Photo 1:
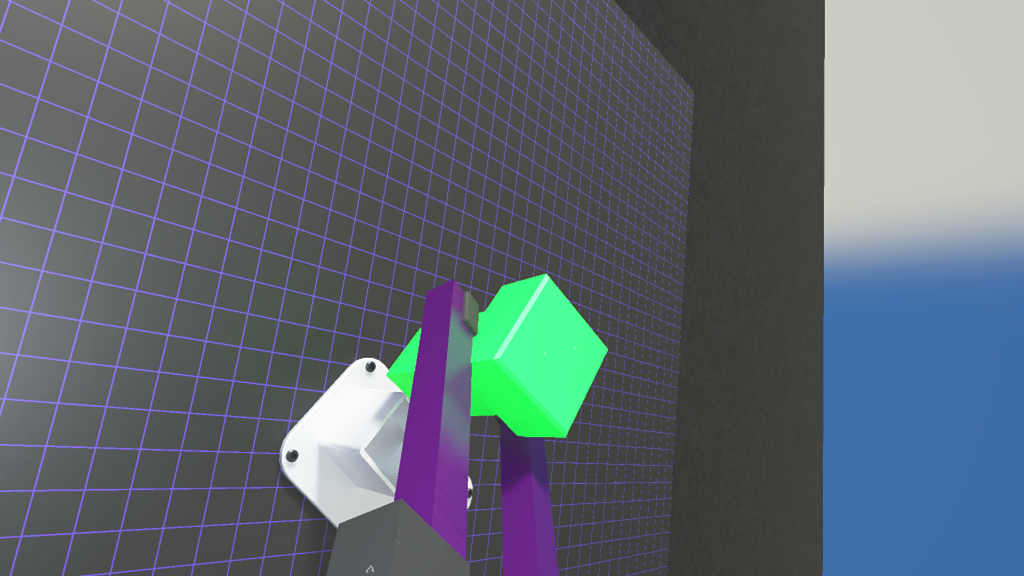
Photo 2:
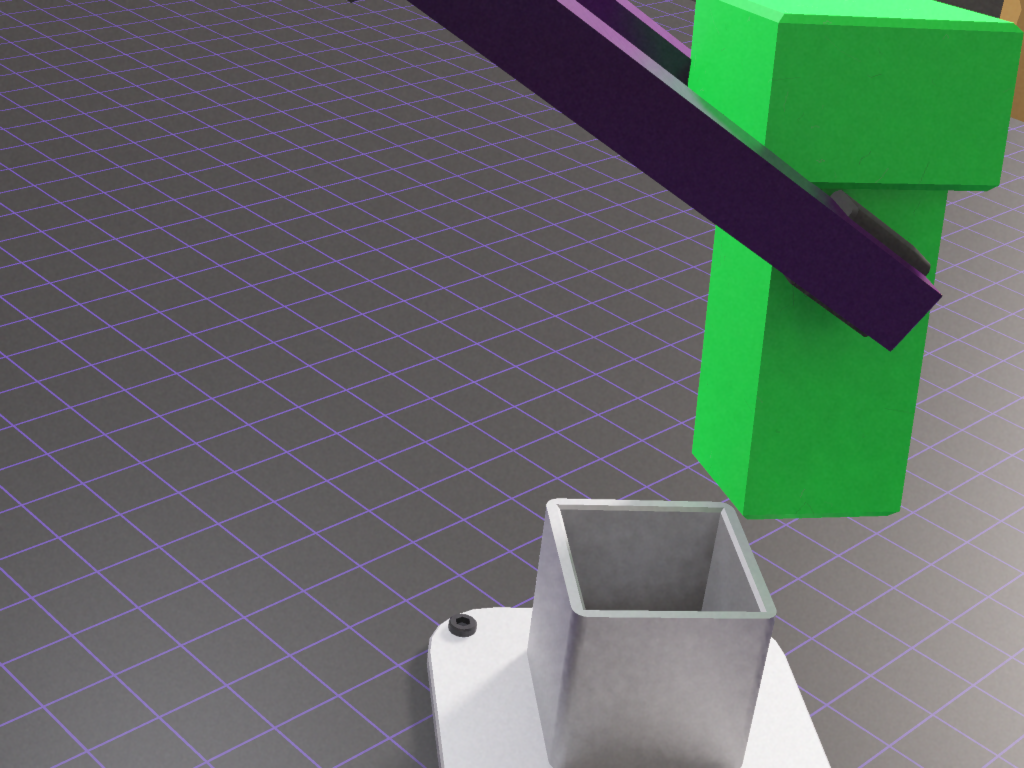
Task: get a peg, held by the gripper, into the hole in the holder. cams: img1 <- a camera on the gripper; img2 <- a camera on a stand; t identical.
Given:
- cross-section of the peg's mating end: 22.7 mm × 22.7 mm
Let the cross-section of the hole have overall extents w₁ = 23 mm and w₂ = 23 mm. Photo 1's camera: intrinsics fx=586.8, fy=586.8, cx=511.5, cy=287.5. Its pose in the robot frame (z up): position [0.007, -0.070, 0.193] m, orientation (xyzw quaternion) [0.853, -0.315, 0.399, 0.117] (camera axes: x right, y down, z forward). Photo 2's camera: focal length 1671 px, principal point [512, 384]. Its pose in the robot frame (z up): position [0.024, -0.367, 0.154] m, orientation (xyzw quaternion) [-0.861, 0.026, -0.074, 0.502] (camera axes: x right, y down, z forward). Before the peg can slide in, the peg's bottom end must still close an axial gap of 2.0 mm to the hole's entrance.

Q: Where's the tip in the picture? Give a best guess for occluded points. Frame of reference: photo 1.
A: [423, 371]
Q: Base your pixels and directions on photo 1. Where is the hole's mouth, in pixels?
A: [404, 445]
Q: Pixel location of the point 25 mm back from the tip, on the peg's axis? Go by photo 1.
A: [465, 366]
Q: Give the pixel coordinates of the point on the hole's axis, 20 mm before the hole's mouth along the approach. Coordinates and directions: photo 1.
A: [443, 453]
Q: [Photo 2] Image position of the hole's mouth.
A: [657, 556]
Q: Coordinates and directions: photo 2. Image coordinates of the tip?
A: [791, 488]
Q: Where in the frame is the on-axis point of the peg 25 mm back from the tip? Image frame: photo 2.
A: [812, 320]
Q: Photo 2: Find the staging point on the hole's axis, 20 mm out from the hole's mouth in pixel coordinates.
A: [680, 427]
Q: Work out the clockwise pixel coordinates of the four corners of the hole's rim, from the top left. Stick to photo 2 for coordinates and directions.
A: [560, 506], [721, 509], [761, 609], [586, 607]
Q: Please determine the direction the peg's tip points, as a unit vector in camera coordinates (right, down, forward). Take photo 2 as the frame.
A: [-0.06, 0.94, 0.33]
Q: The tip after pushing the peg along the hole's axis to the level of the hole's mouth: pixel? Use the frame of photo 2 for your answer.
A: [788, 500]
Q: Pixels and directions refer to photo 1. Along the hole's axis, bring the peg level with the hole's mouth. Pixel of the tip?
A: [419, 371]
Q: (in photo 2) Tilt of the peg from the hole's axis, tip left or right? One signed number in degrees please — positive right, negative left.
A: 4.3
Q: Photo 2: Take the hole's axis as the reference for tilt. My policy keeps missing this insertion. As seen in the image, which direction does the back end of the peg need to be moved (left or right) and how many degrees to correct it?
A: Right, 4.3 degrees
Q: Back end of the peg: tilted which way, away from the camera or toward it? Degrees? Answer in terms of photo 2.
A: Away from the camera, 9.4°
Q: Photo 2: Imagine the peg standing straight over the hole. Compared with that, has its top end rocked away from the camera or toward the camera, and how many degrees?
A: Away from the camera, 9.4 degrees.
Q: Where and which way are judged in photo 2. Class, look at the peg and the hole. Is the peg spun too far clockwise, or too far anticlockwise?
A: anticlockwise
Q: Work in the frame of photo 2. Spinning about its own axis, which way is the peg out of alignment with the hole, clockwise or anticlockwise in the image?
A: It's out anticlockwise.
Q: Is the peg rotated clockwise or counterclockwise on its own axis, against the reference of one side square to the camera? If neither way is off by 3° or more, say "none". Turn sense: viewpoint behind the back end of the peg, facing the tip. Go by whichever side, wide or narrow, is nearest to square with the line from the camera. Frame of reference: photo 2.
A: Counterclockwise
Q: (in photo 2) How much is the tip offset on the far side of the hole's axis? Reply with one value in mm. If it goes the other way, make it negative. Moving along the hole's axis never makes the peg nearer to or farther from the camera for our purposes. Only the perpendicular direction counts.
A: 20.6
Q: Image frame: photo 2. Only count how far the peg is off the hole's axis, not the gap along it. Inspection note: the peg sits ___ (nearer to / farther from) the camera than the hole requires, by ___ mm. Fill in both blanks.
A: Farther from, 20.6 mm
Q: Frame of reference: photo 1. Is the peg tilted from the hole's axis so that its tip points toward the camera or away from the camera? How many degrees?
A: 8.9° away
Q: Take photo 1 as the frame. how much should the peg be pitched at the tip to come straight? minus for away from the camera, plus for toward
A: +8.9°
